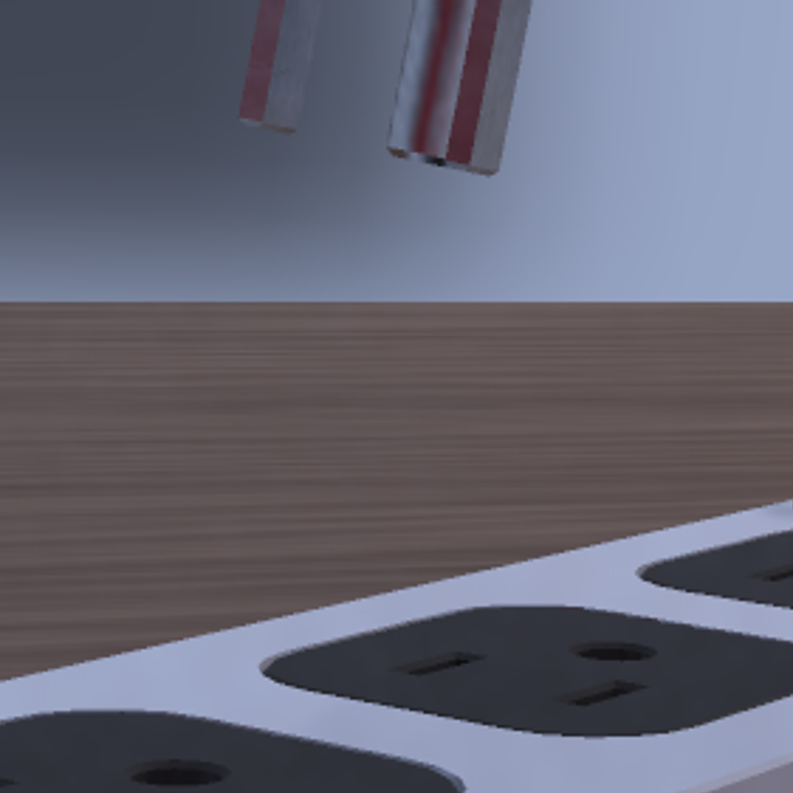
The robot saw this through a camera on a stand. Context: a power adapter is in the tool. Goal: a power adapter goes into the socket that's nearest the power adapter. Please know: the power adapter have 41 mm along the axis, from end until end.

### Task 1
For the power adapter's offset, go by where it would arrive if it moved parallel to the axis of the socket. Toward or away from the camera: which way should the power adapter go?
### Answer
Away from the camera
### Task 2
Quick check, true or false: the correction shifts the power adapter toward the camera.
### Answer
False
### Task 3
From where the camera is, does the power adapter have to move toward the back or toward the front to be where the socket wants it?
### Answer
back
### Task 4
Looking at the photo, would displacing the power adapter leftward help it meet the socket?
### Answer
No
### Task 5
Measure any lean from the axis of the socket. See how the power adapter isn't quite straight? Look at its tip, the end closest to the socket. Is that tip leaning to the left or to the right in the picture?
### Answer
Left
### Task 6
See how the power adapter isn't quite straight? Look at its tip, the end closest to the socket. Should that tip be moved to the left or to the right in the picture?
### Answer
Right
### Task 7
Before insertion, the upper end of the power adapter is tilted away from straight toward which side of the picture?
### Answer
Right
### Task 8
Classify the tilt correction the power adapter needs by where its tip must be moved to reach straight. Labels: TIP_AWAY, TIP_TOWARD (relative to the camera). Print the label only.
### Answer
TIP_AWAY
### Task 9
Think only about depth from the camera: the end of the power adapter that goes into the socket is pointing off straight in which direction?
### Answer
Toward the camera
